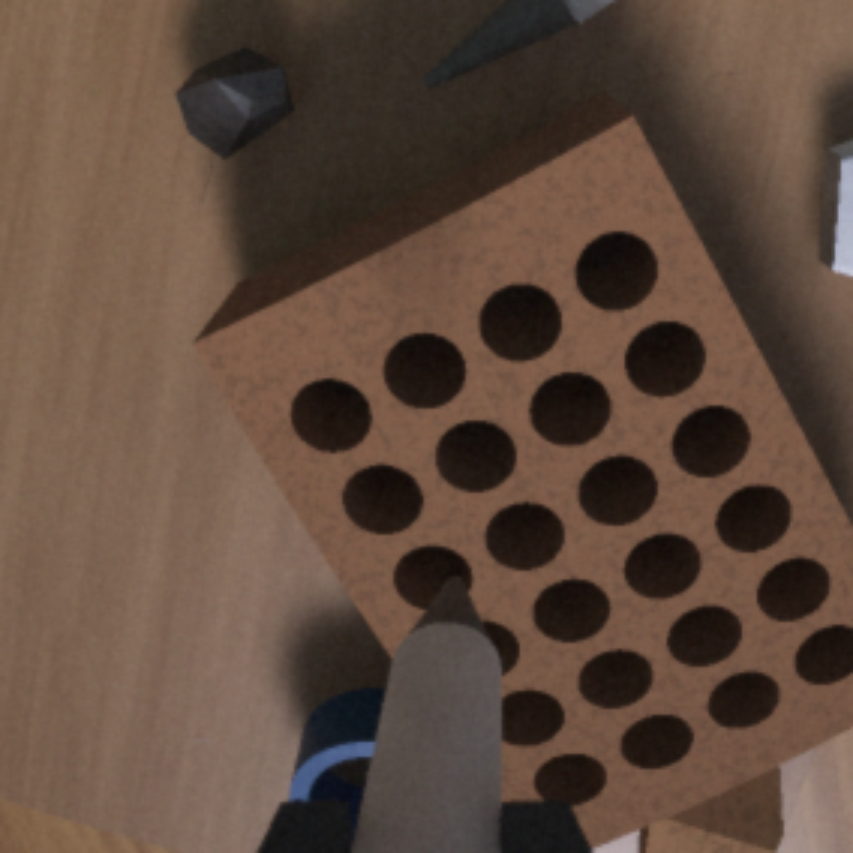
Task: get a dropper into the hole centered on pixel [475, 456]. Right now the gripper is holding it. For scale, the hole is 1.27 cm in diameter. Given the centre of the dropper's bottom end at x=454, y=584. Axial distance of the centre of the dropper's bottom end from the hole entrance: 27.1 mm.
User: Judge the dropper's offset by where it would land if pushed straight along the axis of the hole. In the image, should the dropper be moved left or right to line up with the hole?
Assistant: Right

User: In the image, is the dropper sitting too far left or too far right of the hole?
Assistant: Left

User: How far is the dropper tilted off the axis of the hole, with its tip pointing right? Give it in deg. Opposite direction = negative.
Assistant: +1

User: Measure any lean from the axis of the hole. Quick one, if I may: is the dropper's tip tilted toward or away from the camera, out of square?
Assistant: Away

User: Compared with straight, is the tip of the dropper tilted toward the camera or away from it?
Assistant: The tip is tilted 8° away from the camera.

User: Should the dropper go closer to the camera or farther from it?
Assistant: Closer

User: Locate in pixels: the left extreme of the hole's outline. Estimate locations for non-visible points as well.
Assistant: x=434, y=456

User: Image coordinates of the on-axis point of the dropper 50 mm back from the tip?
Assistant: x=437, y=753

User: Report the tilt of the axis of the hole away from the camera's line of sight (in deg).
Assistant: 23 degrees

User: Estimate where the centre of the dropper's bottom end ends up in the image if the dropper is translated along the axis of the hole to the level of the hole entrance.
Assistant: x=456, y=504

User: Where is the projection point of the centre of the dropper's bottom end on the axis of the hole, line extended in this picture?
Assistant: x=477, y=531
